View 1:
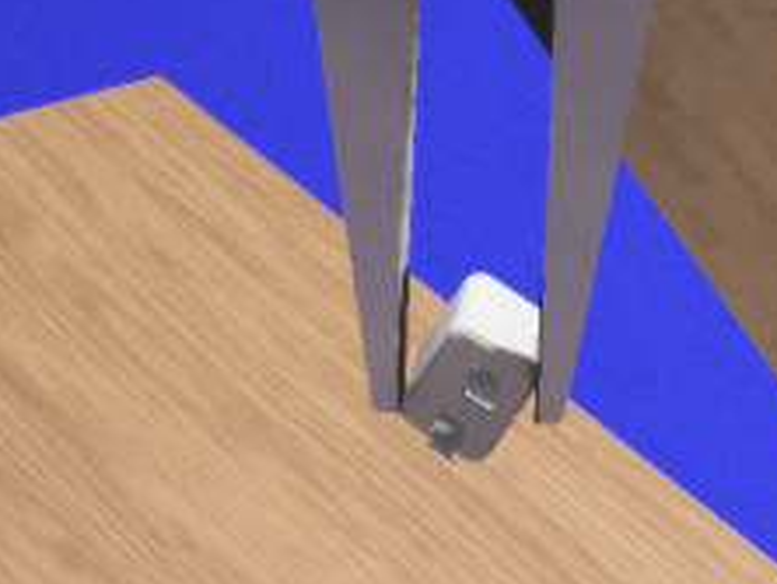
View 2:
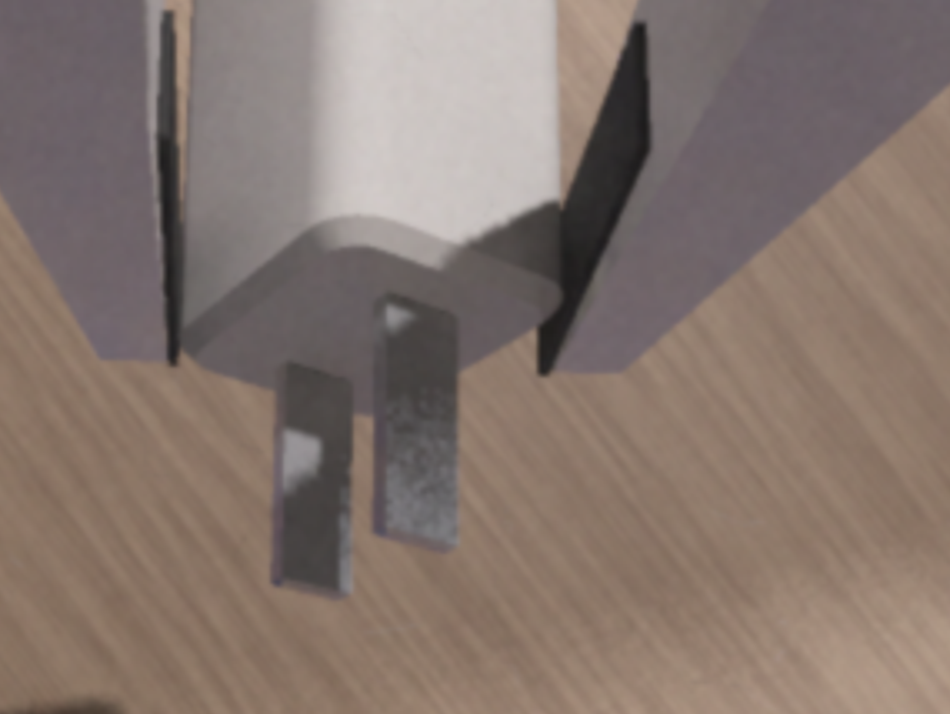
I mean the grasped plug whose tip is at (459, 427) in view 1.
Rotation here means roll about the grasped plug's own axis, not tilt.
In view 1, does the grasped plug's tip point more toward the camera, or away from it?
Toward
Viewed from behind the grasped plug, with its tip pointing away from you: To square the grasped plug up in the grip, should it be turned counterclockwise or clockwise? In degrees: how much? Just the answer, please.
Clockwise, 30.8 degrees
